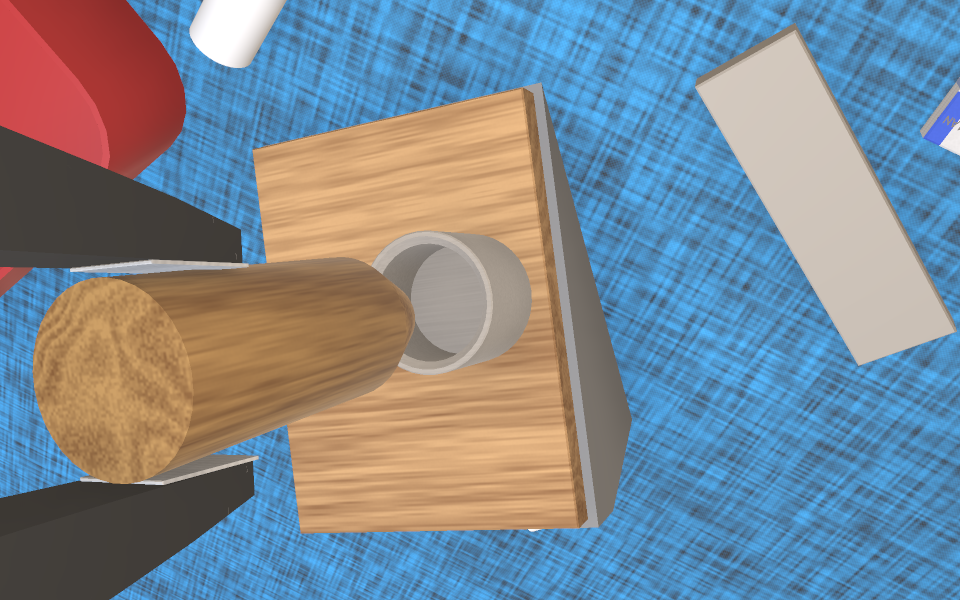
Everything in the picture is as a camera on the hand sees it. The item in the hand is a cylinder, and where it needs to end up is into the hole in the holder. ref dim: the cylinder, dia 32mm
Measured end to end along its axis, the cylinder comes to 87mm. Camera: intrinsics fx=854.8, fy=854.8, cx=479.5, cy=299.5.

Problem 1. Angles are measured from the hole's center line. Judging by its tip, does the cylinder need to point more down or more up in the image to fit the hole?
down
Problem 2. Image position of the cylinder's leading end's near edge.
[414, 314]
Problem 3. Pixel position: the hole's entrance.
[425, 303]
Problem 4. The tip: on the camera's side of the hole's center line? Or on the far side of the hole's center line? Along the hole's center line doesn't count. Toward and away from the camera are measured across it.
camera's side
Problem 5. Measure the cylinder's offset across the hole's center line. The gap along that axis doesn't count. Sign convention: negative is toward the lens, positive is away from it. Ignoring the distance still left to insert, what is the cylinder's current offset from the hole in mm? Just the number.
-1.0
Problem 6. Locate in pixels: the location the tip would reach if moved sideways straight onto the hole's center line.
[378, 307]
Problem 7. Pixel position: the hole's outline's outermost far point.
[373, 309]
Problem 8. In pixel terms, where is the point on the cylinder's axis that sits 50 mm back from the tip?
[259, 346]
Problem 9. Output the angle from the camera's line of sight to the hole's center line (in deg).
26°
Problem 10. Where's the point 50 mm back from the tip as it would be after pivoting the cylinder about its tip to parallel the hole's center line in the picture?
[258, 333]
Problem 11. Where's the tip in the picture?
[383, 318]
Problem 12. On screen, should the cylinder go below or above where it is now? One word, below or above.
above
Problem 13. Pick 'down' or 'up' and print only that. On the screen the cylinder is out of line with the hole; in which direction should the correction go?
up
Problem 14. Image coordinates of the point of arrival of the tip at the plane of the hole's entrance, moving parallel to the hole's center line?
[429, 312]
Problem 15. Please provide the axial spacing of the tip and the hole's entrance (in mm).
26.4 mm
